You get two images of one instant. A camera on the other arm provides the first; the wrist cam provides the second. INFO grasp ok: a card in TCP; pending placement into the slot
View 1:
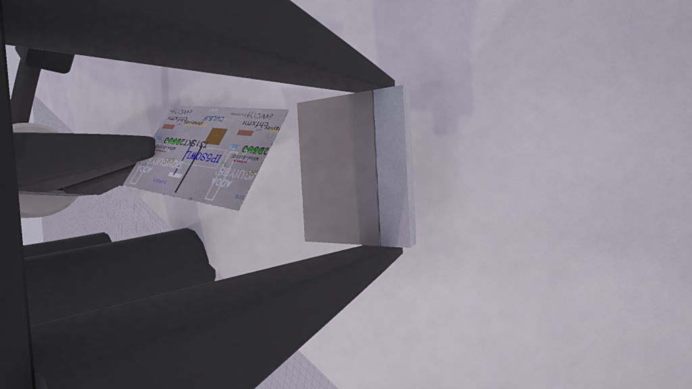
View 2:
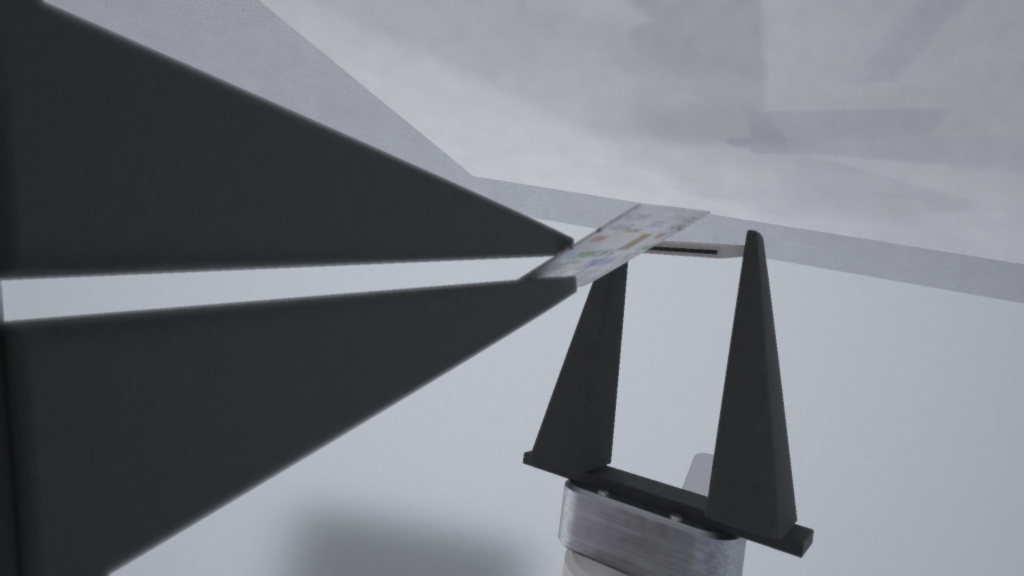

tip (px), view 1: (265,157)
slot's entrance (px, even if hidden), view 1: (303,172)
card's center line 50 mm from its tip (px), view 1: (191,149)
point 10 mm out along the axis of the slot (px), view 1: (285,173)
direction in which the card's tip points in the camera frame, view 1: [0.85, 0.13, -0.51]
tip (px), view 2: (644,250)
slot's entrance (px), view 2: (650,248)
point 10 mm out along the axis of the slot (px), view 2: (639,248)
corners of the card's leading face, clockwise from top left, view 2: (588,281), (706,212), (707,215), (589,283)
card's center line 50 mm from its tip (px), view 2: (597,256)
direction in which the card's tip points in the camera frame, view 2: [0.48, -0.08, 0.88]
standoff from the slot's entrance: 21 mm
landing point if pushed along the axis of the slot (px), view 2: (667,249)
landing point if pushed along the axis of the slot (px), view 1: (302,154)
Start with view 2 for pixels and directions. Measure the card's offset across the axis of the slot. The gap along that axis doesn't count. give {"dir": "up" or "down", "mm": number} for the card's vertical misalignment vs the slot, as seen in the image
{"dir": "down", "mm": 1}
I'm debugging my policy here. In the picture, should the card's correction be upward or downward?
Upward
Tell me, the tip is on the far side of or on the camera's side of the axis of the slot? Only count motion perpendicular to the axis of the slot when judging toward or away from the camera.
camera's side
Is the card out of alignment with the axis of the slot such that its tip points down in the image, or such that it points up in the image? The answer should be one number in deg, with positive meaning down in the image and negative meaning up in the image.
-1
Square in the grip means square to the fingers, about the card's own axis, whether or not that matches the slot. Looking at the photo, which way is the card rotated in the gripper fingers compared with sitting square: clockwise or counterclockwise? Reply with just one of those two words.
counterclockwise
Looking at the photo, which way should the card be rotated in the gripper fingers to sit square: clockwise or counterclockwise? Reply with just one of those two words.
clockwise
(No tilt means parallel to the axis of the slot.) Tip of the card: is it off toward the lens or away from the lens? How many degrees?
Away from the lens, 9°
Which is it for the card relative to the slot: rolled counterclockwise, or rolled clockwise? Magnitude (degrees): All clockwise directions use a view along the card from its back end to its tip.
counterclockwise, 33°
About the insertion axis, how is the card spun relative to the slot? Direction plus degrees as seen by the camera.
CCW 33°
